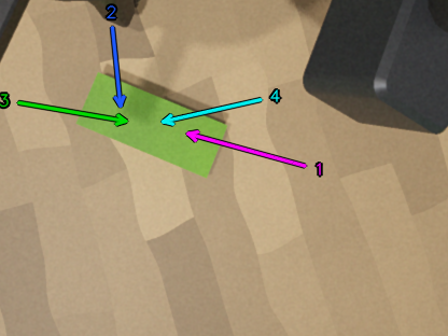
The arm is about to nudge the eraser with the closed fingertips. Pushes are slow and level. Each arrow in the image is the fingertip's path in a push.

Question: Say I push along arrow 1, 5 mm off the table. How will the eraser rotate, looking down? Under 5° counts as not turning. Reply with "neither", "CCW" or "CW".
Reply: neither

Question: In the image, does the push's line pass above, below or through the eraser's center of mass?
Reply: Through it

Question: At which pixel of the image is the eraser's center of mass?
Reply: (151, 125)

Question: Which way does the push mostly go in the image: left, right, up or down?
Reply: left
